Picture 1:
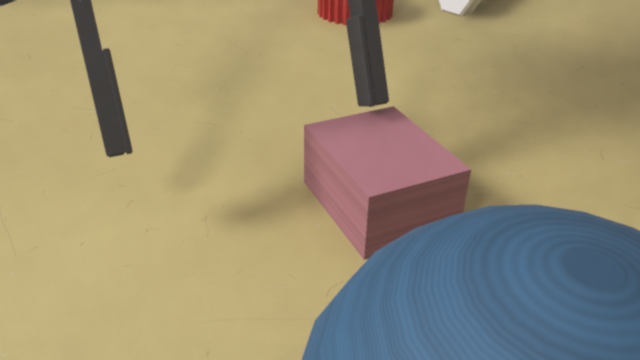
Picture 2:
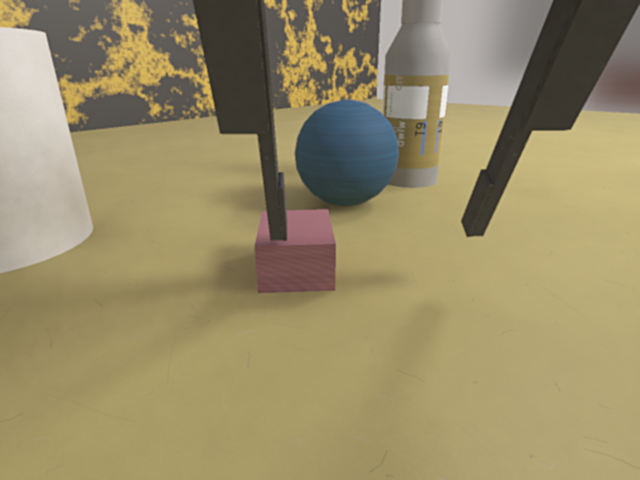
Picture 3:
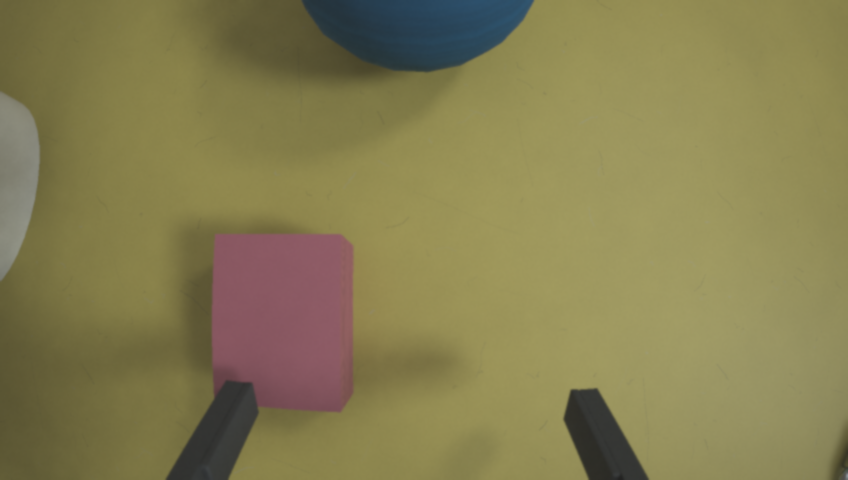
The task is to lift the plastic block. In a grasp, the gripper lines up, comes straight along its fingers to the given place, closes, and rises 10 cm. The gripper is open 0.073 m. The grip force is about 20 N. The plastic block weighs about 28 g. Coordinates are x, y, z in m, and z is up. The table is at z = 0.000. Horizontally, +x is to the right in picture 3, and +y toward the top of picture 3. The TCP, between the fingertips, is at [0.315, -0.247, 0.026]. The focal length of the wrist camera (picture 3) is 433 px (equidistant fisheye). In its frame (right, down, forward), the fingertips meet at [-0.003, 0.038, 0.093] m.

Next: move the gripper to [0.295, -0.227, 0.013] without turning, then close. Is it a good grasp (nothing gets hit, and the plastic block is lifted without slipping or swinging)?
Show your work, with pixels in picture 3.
Open fingertips: [206, 311] and [477, 322]
Their height above the table: 0.013 m
Way in: clear.
The fingers overlap it by 0.012 m from their tips.
Width at the pads: 0.032 m
Once gripped, the pads press on it head-on.
Weight: about 28 g
Center of mass: [285, 320]
The pads can hold that.
Answer: Yes
